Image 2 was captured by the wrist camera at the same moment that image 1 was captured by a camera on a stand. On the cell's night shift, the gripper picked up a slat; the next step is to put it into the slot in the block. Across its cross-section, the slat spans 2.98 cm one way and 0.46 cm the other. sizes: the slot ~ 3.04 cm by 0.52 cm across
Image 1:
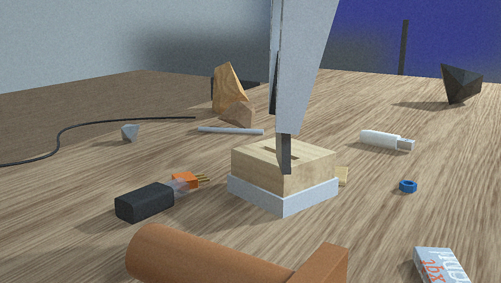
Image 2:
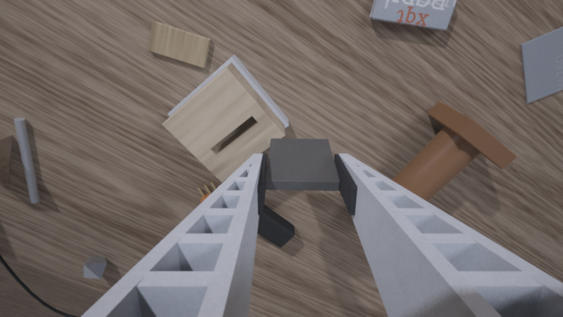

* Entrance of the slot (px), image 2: [233, 136]
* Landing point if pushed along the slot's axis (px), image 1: [282, 173]
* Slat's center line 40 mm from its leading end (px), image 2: [302, 185]
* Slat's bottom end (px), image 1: [283, 165]
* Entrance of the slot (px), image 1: [278, 152]
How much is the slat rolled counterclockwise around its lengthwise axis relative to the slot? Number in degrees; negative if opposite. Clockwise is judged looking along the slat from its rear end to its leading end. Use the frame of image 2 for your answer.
-39
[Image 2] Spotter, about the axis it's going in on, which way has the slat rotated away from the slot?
Clockwise
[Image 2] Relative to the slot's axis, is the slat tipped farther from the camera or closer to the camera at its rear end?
Farther
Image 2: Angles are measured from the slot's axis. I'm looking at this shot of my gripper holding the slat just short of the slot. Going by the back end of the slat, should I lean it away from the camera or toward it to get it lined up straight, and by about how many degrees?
Toward the camera, 2°
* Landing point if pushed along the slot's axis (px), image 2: [298, 138]
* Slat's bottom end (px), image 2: [299, 142]
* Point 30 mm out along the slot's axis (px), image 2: [224, 161]
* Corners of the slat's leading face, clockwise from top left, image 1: [275, 157], [284, 156], [291, 174], [281, 174]
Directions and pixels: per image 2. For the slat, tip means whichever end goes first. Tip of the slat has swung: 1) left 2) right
2
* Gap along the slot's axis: 5.0 mm
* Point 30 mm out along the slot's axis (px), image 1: [280, 105]
